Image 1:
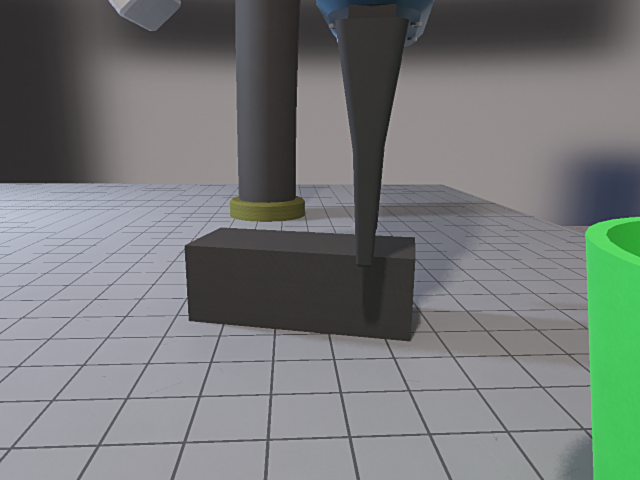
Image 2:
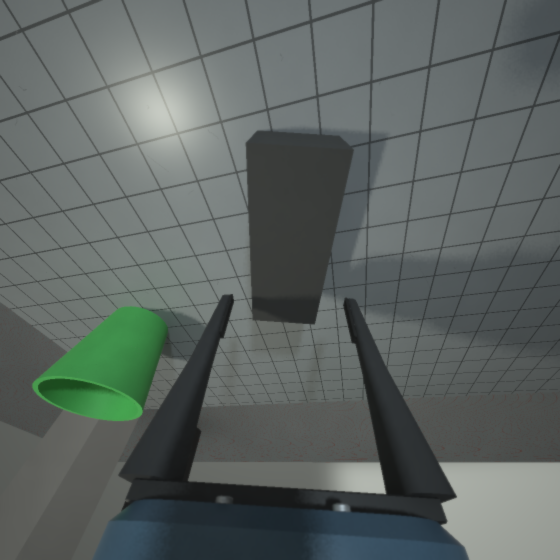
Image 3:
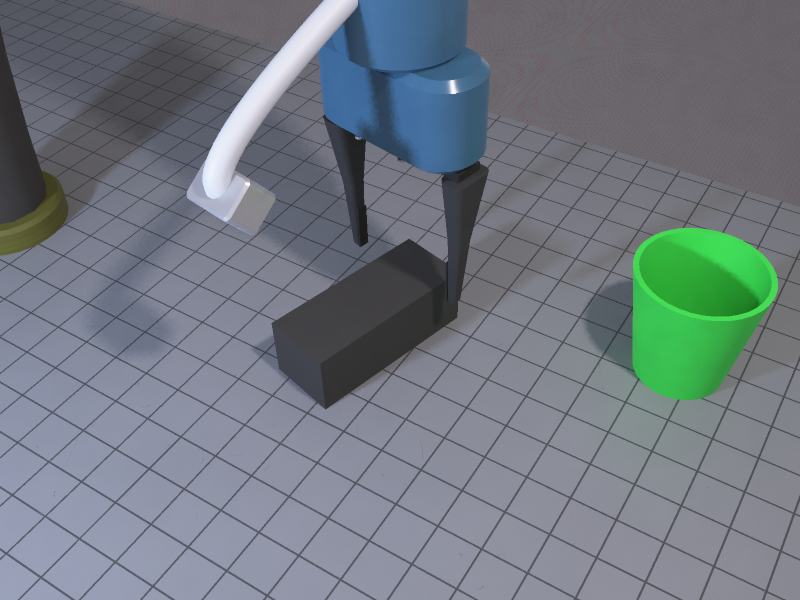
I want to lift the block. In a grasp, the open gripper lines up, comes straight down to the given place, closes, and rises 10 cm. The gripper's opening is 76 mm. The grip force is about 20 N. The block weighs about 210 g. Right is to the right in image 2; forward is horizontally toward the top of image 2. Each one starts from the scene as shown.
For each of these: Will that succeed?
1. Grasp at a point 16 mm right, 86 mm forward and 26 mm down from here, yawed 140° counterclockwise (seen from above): No.
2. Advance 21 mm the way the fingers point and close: Yes.
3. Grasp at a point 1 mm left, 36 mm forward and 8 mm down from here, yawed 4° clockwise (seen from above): Yes.
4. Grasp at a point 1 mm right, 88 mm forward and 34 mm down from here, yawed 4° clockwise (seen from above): Yes.
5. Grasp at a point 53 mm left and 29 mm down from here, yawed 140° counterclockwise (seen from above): No.
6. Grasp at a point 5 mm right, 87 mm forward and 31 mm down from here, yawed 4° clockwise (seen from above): Yes.
